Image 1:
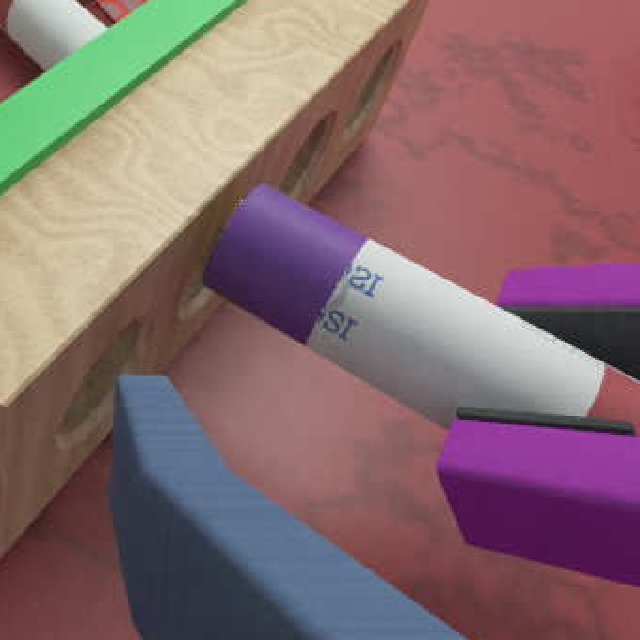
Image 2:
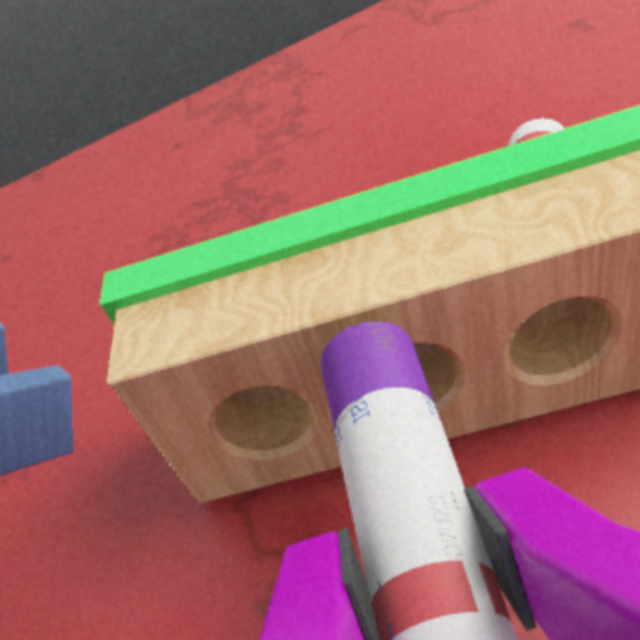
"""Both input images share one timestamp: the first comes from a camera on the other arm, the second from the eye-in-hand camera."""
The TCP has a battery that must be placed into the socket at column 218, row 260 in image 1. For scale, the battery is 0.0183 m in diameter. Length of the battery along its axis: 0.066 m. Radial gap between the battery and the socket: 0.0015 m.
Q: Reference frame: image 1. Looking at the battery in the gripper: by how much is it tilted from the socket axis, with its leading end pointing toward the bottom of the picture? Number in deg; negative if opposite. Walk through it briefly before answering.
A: Leading end at (232,234)
30 mm back along its center line: (417,338)
If it were straight, that would be at (416,340)
The difference has a component of 2.8 px toward the top of the picture
At about 7.1 px/mm, that's 2.8 / 7.1 = 0.4 mm
Its rear end leans asin(0.4 / 30) = 1° that way, so its leading end points toward the bottom of the picture
Final answer: 1
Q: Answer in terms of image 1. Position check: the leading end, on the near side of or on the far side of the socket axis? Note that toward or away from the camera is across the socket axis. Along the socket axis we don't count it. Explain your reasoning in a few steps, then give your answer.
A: Image 1: leading end at (232,234), socket at (218,260)
Image 2: leading end at (366,356), socket at (409,385)
Let g be the gap along the axis, d the offset away from image 1's camera, and s the offset downward in image 1
s ≈ -4.9 mm
In image 1 it looks -0.2 mm out along the axis: 0.98 g + 0.21 d = -0.2
In image 2 it looks -6.3 mm across the axis (right is positive): 0.66 d - 0.75 s = -6.3
Solving: g = 3.0 mm, d = -15.1 mm
Final answer: near side
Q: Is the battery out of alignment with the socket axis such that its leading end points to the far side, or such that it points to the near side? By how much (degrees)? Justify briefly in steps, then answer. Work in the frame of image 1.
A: If it were straight, the battery would be seen about 78° from end-on
It's seen about 79° from end-on
Its rear end leans 79 - 78 = 1° to the far side, so its leading end points to the near side
Final answer: 1 degree to the near side
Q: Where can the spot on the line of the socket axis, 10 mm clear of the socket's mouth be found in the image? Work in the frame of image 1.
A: (268,290)
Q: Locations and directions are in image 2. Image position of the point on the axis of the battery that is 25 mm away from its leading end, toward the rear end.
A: (394,456)
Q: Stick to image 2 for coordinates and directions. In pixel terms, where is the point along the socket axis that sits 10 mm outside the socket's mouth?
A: (419,420)
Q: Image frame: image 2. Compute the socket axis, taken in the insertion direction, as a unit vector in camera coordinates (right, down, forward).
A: [-0.11, -0.75, 0.65]
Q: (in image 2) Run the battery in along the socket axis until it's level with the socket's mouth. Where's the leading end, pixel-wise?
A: (364,346)
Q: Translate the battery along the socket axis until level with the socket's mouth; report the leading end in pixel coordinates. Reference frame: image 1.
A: (215,224)
